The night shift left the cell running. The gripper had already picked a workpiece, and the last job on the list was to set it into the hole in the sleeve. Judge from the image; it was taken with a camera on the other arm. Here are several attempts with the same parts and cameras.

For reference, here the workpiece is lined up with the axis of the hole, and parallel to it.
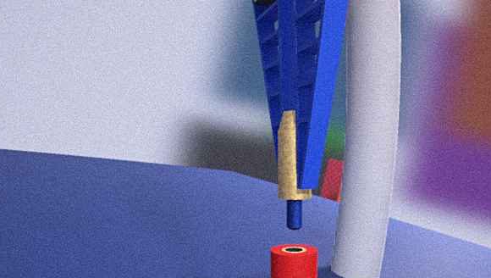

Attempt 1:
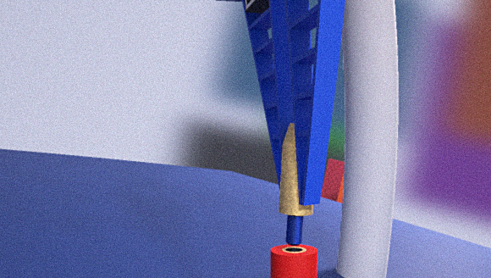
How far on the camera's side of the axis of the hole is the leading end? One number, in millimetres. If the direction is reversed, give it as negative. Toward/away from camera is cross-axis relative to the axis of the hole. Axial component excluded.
4.7
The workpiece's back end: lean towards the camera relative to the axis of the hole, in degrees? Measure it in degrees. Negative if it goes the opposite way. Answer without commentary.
-0.5

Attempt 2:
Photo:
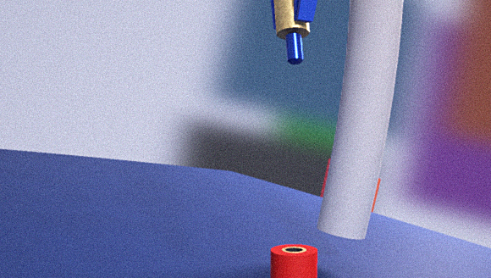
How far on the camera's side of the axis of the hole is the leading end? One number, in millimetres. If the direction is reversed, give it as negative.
1.8
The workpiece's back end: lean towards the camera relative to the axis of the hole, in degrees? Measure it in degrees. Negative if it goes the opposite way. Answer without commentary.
-6.5
